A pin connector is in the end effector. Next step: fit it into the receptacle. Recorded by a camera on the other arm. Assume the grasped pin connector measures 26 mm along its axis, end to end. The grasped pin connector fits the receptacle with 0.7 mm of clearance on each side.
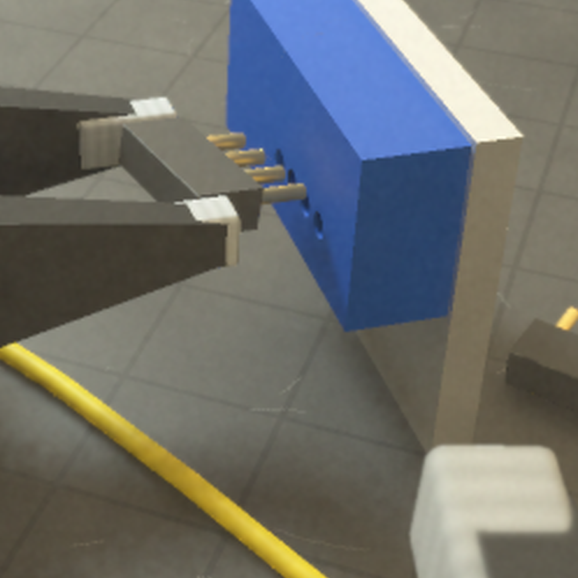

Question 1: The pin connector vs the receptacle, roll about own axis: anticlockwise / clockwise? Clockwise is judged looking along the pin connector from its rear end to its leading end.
Anticlockwise

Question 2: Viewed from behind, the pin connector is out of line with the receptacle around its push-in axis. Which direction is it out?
Counterclockwise

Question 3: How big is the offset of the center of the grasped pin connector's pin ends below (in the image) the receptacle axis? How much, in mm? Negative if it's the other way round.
-6

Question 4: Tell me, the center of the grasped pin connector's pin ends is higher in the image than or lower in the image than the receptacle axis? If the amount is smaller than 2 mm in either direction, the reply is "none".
Higher

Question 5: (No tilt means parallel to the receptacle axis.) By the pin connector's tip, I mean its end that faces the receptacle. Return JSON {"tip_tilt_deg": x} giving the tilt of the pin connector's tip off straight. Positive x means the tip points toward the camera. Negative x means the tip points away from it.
{"tip_tilt_deg": -14}

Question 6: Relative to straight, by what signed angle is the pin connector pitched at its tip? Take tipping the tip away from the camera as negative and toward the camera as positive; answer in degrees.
-14°

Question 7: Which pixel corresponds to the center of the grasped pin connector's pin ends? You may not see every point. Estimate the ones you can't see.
[271, 165]

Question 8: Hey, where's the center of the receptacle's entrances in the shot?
[298, 192]

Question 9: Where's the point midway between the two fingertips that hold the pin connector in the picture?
[200, 175]

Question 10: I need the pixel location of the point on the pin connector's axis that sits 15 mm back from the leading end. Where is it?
[206, 172]

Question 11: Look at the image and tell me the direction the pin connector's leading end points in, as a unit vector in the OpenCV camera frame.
[0.90, -0.11, 0.42]

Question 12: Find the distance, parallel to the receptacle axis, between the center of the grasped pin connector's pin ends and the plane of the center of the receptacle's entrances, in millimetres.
4 mm

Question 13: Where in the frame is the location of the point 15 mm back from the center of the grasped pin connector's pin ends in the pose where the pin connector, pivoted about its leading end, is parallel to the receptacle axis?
[199, 174]

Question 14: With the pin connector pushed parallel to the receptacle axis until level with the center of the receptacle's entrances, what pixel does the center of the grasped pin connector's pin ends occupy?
[292, 162]
